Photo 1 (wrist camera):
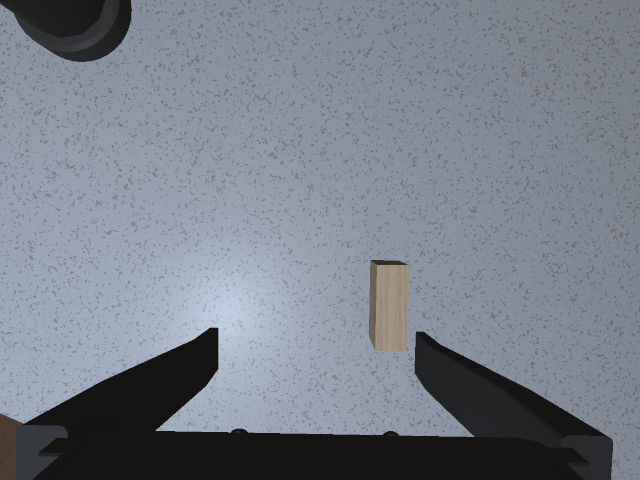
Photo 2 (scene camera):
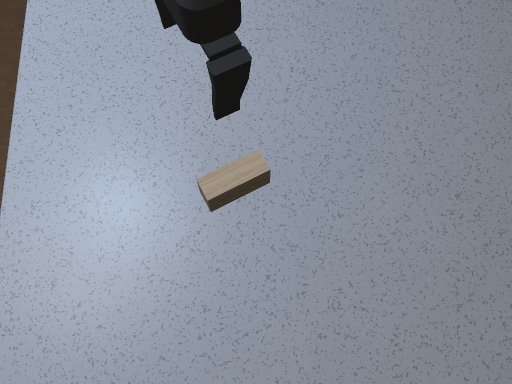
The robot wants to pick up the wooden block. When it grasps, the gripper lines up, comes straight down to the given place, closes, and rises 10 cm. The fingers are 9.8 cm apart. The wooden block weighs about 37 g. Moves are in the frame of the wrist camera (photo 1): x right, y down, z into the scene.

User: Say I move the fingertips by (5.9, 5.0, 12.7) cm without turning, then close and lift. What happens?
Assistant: The fingers miss it, and close on air.

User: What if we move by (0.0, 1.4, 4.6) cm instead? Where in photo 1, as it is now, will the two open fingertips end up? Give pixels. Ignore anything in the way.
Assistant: (240, 347) and (394, 350)

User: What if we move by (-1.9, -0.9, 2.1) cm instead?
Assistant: (195, 319) and (369, 323)

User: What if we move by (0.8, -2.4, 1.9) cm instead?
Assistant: (243, 294) and (419, 298)

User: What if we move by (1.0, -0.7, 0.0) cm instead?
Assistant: (239, 333) and (435, 337)

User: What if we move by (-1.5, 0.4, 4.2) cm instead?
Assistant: (214, 332) and (370, 335)

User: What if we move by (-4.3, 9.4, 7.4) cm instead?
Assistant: (191, 444) and (326, 446)

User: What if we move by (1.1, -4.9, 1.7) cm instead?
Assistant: (247, 249) and (425, 252)

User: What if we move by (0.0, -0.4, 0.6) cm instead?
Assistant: (222, 336) and (411, 340)
